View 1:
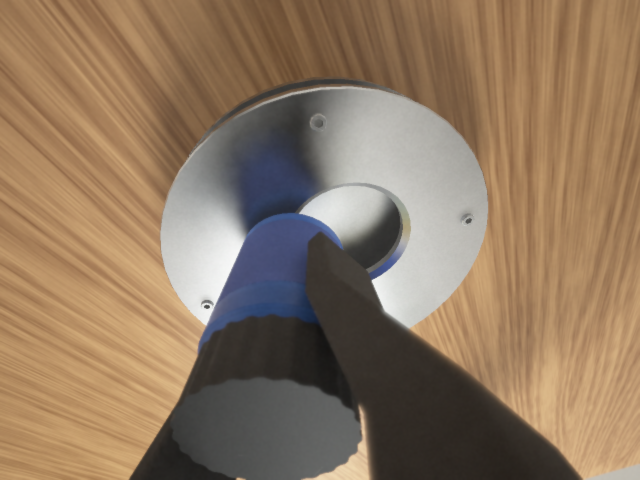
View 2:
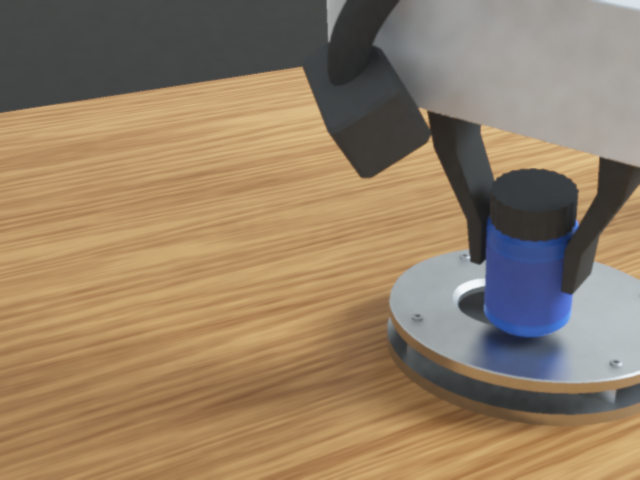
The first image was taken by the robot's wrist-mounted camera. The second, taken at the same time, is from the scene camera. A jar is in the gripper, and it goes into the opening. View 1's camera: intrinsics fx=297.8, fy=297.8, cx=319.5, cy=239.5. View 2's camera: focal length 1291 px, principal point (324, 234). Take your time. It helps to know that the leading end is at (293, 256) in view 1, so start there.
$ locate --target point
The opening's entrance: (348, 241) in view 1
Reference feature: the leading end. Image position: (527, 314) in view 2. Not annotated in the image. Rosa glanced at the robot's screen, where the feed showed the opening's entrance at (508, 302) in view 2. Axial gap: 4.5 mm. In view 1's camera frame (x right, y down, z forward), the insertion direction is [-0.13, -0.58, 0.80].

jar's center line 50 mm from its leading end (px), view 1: (270, 415)
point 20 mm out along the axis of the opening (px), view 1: (363, 283)
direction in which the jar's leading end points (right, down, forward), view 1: [0.00, -0.49, 0.87]
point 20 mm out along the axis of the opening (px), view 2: (514, 255)
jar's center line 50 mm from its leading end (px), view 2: (534, 198)
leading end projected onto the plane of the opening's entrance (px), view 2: (525, 325)
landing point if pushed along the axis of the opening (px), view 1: (292, 247)
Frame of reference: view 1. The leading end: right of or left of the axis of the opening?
left
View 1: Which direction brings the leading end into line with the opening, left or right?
right
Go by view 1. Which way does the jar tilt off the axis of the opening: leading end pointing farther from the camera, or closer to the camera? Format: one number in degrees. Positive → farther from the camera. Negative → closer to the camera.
8
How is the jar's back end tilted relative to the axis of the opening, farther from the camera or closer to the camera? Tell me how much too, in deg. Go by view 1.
closer, 8 degrees
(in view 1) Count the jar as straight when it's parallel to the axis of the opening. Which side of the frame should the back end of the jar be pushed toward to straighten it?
Right
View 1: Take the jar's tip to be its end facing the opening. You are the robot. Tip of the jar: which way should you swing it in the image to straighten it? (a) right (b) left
b
